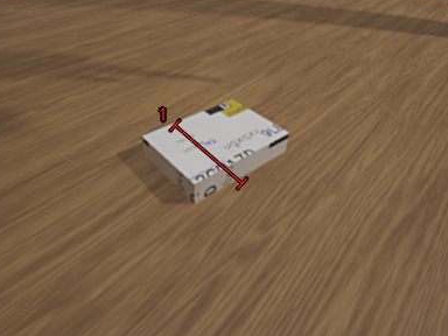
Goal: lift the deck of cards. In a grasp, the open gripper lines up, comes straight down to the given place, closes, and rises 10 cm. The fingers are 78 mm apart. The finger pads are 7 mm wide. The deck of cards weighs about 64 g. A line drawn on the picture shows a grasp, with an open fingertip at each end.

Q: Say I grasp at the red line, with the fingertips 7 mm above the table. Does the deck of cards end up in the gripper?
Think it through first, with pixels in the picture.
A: Open fingertips: (175, 125) and (242, 183)
Way in: clear.
The fingers overlap it by 10 mm from their tips.
Width at the pads: 58 mm
Once gripped, the pads press on it head-on.
Weight: about 64 g
Center of mass: (216, 144), 10 mm horizontally from the middle of where it's gripped
The pads can hold that.
Answer: Yes.
